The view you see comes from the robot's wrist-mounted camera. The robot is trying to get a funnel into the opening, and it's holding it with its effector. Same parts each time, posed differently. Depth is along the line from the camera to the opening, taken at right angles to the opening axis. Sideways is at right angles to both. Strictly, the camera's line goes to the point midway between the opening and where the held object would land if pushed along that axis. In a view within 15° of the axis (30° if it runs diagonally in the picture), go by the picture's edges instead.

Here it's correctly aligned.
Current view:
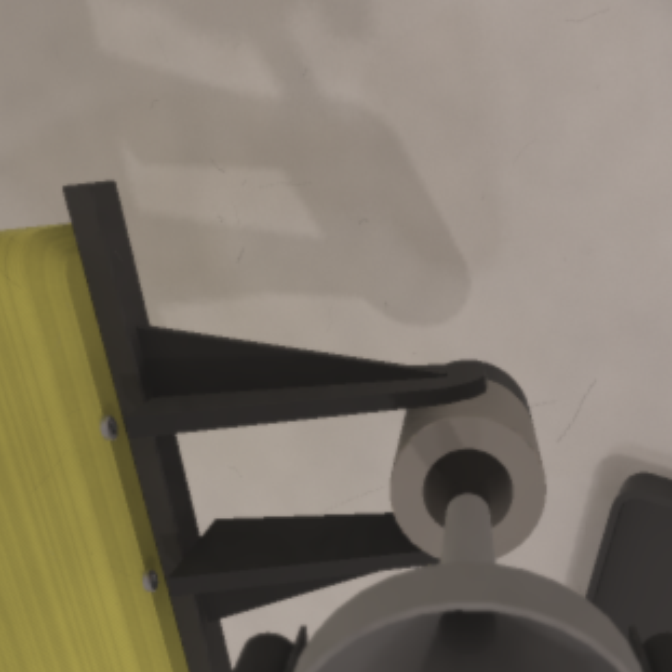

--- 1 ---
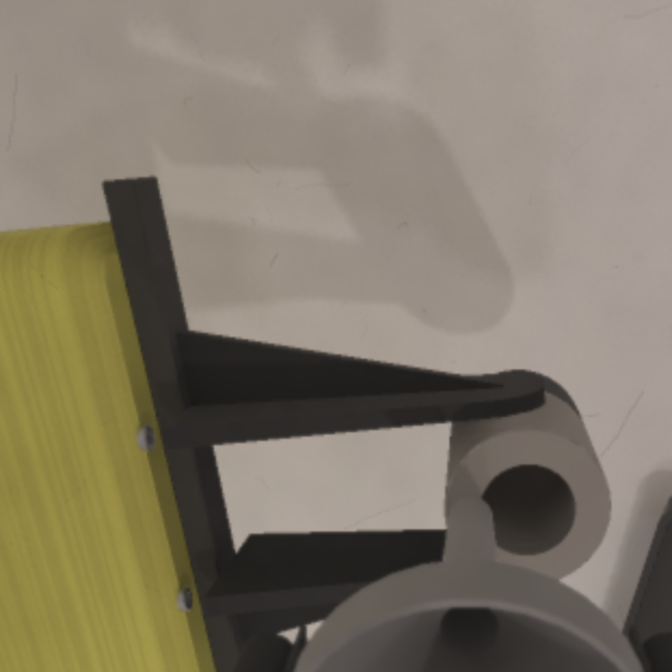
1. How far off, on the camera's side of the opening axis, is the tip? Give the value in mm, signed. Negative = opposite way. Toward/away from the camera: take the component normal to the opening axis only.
-0.4

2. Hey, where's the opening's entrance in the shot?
(527,510)

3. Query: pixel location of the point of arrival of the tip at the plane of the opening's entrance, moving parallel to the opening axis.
(470,517)

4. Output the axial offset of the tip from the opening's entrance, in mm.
0.1

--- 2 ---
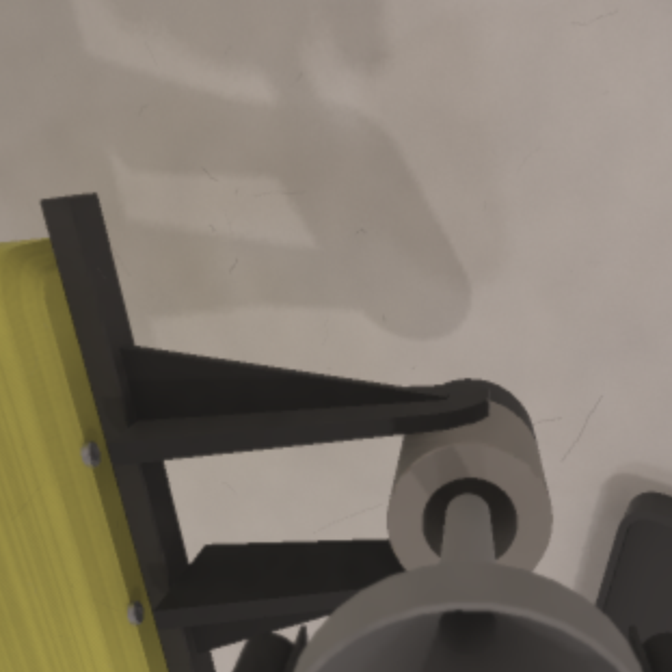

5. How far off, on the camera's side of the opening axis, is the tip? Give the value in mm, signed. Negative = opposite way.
1.8

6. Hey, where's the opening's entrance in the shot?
(469,523)

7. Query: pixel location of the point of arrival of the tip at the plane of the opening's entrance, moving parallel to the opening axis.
(467,514)

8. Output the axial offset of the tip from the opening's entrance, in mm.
0.1

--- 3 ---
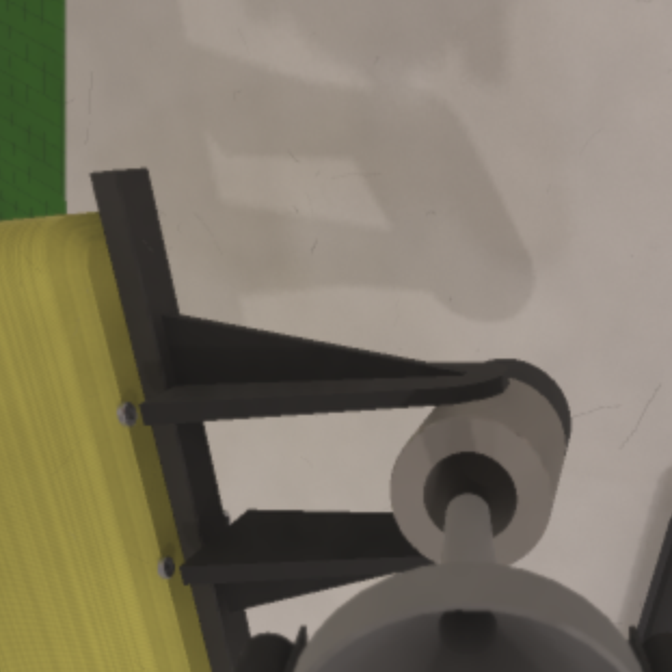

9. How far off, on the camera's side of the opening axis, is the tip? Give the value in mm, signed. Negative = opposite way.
-1.9

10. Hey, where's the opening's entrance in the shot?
(469,497)

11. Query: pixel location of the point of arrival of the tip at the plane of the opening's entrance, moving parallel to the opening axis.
(470,508)

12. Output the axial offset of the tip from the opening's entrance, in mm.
3.2

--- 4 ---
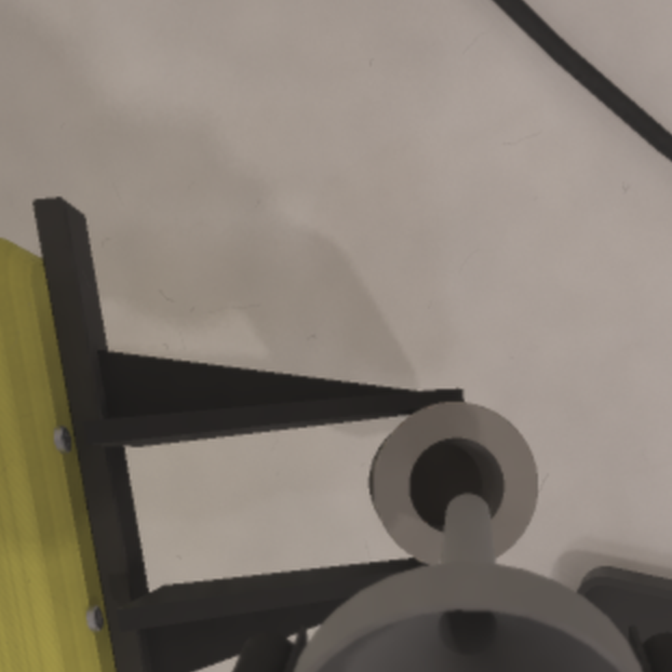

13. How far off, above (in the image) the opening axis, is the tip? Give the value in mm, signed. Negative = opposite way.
-5.1

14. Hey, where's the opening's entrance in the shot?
(456,486)

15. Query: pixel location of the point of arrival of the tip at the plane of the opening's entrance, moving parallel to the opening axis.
(467,514)

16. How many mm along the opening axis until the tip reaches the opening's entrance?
Can't tell exactly when looking along the axis: probably 0 to 10 mm. A side view would help.

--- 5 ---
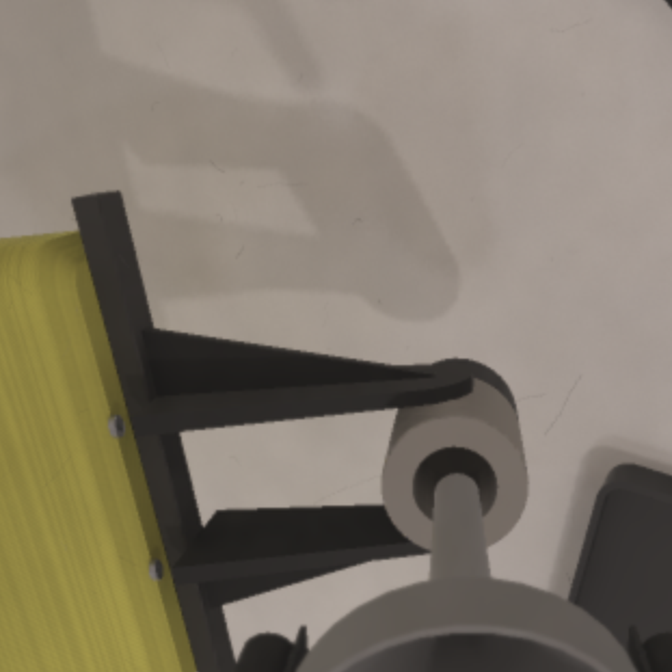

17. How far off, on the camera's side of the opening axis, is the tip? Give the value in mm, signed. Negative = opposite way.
7.5

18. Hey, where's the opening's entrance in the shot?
(454,487)

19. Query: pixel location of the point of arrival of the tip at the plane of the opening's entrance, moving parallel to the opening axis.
(458,453)

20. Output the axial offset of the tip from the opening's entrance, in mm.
24.0

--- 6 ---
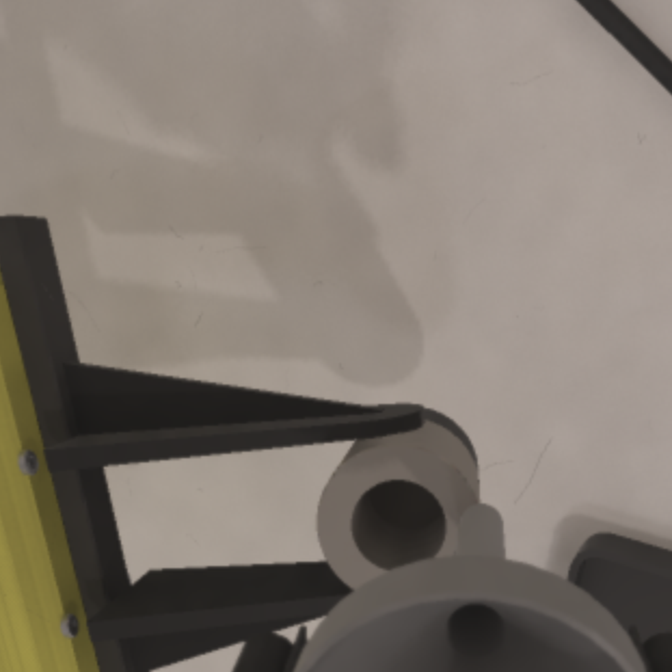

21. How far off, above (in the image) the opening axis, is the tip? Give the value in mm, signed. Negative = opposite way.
0.7

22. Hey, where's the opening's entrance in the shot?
(398,526)

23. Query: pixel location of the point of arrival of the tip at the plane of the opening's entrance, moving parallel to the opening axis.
(481,522)

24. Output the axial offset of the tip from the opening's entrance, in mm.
1.1

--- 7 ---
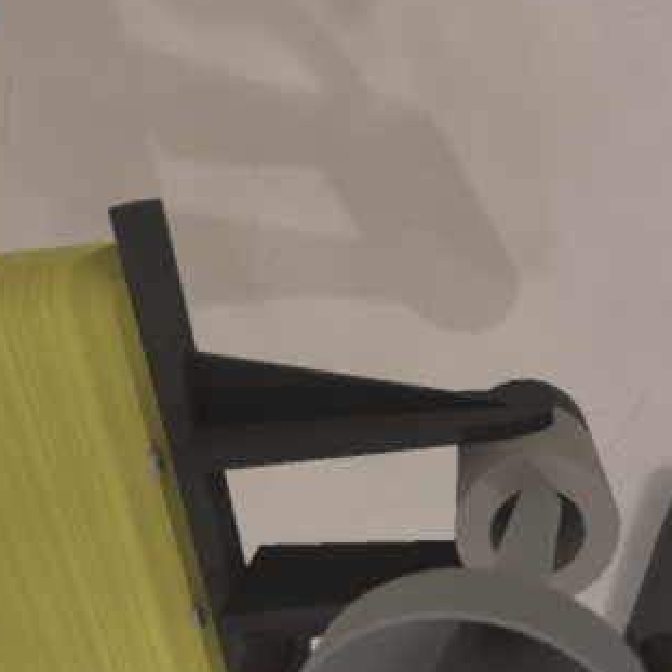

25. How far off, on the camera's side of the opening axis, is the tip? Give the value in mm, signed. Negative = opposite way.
5.6

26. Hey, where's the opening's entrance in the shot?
(537,533)

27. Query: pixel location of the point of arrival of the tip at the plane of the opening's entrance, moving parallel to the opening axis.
(538,504)

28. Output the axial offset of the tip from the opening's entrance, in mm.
0.8
